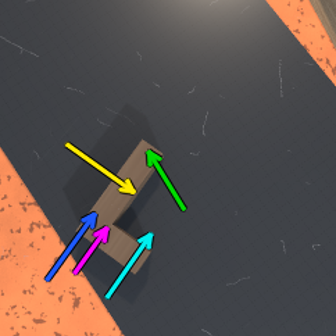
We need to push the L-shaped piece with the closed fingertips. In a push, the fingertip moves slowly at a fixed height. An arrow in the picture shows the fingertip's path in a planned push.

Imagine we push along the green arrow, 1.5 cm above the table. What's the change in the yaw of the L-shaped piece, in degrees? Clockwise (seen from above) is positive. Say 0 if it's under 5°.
-17
